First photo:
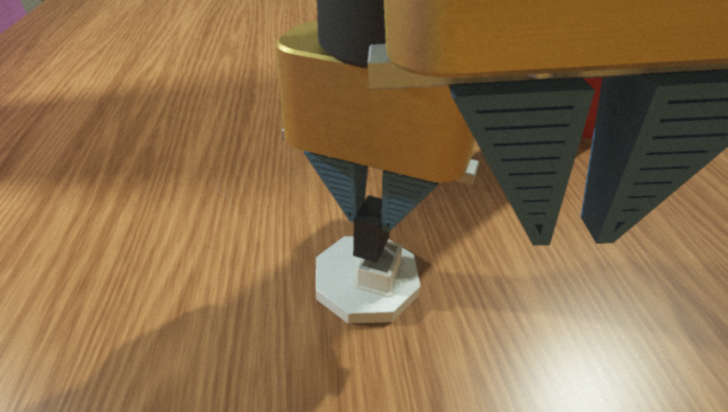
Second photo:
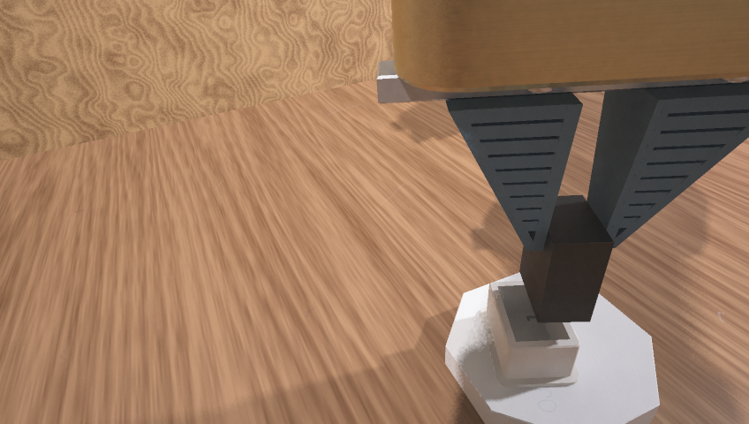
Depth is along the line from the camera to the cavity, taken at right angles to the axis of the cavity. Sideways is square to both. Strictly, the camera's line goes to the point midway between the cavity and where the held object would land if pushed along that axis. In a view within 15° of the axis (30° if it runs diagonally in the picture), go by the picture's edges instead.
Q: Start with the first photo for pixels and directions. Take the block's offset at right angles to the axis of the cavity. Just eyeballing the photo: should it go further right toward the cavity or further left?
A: It should go further right.
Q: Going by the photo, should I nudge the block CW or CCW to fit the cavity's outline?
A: Nudge it 2° CCW.
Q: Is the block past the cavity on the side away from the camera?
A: Yes
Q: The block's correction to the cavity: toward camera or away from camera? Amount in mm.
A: Toward camera, 0.8 mm.
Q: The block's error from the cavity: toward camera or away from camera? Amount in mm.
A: Away from camera, 0.8 mm.
